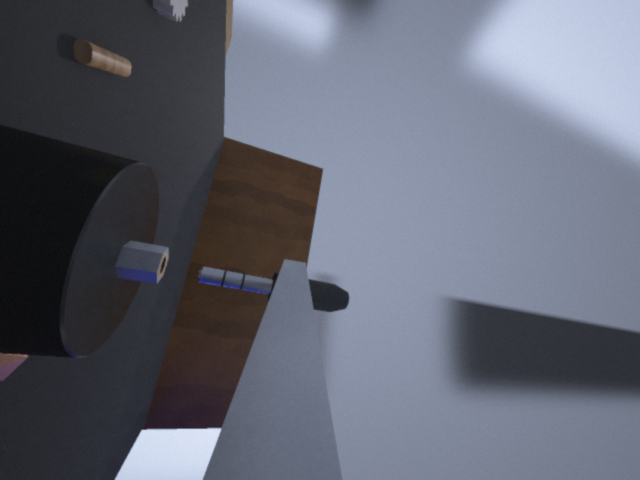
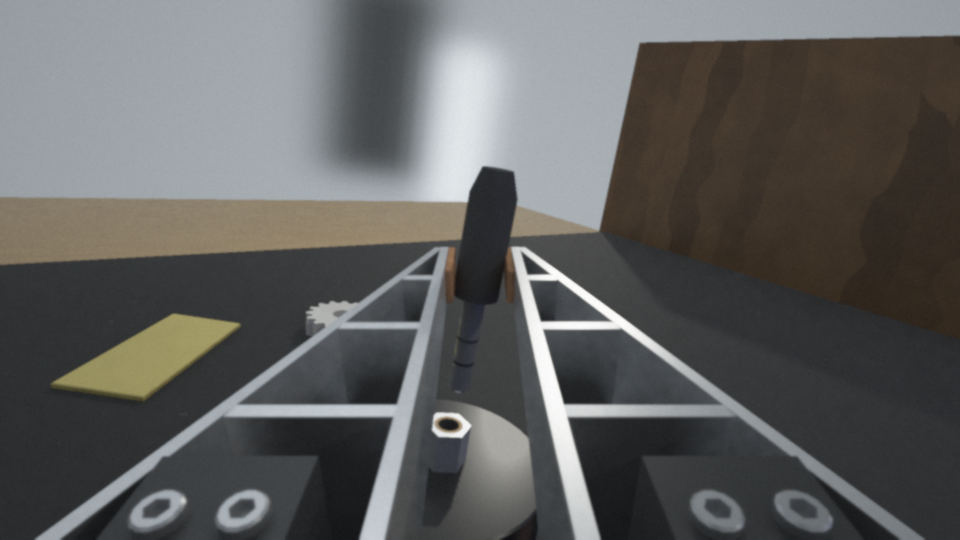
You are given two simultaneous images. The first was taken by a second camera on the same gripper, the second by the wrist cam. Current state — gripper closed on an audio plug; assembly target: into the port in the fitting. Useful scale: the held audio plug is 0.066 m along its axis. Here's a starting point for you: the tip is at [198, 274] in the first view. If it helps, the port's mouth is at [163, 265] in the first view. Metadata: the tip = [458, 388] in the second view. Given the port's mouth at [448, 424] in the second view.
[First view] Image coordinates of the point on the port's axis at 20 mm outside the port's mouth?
[218, 274]
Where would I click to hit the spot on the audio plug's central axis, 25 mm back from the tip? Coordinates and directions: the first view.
[261, 285]
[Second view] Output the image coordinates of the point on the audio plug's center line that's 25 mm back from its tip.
[472, 312]
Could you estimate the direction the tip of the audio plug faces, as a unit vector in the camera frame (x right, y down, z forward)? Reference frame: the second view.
[-0.17, 0.94, 0.28]
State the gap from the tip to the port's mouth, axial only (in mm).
13
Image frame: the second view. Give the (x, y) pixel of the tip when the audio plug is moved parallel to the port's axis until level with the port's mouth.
[453, 425]
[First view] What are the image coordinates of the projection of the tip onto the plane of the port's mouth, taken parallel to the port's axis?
[162, 268]
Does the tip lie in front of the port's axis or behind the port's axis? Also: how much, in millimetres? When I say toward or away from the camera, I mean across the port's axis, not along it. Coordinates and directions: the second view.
0 mm
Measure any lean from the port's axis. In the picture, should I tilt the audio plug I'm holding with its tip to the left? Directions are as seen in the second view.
No
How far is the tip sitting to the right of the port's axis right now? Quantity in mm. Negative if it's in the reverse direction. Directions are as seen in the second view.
1
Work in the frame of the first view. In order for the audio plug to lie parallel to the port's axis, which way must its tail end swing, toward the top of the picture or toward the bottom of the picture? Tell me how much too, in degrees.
1.2° up
